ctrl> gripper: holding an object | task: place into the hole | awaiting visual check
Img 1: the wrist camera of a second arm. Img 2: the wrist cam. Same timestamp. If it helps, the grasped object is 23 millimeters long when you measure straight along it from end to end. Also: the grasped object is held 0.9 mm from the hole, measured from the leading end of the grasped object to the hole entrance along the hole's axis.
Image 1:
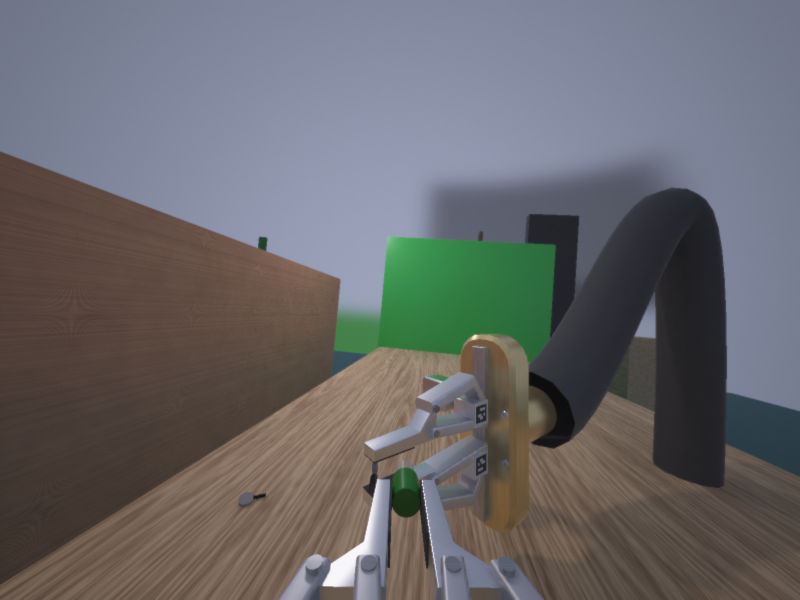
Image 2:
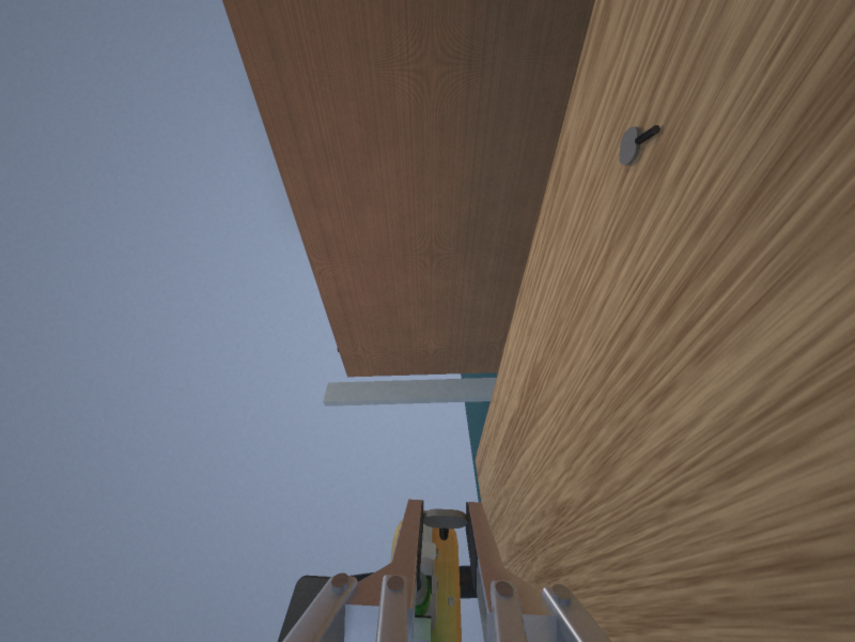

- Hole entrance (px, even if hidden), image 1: (404, 469)
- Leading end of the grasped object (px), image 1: (372, 490)
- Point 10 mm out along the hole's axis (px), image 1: (404, 458)
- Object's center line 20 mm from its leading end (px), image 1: (375, 467)
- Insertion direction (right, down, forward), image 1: [0.01, -0.05, -1.00]
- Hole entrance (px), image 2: (415, 584)
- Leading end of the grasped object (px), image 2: (443, 535)
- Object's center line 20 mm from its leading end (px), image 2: (445, 516)
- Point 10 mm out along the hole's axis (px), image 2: (414, 576)
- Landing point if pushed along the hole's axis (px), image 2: (443, 536)
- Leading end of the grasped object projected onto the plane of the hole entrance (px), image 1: (371, 492)
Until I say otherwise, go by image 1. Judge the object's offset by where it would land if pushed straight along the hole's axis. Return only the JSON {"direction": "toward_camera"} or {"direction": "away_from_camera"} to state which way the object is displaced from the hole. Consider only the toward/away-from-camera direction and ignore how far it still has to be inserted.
{"direction": "away_from_camera"}
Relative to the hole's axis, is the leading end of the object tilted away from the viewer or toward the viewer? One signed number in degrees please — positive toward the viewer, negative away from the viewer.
0
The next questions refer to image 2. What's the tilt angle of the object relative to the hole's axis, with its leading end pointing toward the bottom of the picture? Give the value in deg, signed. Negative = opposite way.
0
